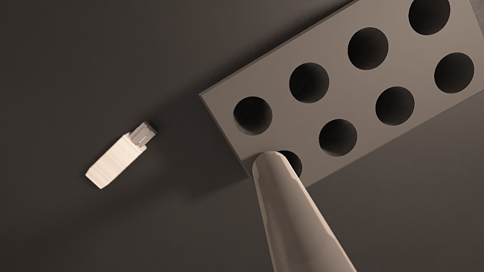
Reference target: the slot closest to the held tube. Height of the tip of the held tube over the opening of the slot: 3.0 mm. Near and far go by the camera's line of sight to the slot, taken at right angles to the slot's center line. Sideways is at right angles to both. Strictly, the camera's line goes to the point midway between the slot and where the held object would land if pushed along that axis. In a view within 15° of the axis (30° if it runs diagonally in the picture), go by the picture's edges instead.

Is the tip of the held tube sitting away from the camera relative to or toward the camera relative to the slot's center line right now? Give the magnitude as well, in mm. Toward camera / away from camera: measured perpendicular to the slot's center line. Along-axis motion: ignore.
toward, 4 mm
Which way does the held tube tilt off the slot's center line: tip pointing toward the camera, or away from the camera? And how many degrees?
toward, 2 degrees
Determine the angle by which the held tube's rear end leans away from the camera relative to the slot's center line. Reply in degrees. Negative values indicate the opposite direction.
+2
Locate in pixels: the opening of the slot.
(283, 168)
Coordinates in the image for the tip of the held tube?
(270, 168)
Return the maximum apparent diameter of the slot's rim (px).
38 px
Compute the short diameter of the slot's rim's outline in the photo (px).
36 px
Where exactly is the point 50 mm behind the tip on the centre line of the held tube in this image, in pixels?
(290, 217)
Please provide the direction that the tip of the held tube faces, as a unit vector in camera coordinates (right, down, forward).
[-0.04, -0.24, 0.97]
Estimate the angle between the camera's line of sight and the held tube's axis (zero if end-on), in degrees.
22 degrees
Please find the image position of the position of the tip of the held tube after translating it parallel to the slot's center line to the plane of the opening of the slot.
(269, 166)
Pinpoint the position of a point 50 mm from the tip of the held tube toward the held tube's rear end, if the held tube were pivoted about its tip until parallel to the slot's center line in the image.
(287, 213)
